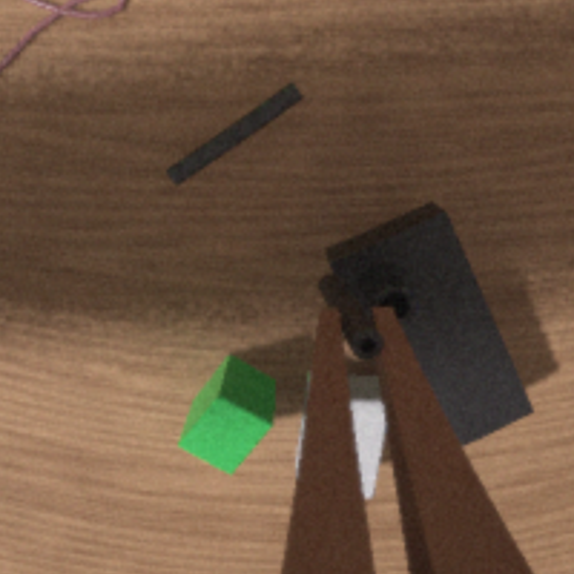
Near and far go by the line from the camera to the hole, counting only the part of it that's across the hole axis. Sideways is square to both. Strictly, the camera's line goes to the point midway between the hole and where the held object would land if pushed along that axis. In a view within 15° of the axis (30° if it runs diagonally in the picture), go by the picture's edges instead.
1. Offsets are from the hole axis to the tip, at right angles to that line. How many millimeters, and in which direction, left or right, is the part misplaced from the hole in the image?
12.7 mm, left

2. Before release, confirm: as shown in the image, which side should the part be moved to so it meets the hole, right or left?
Right

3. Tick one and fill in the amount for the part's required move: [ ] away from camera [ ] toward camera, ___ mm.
Away from camera, 12.1 mm

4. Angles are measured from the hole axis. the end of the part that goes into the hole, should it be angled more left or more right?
right
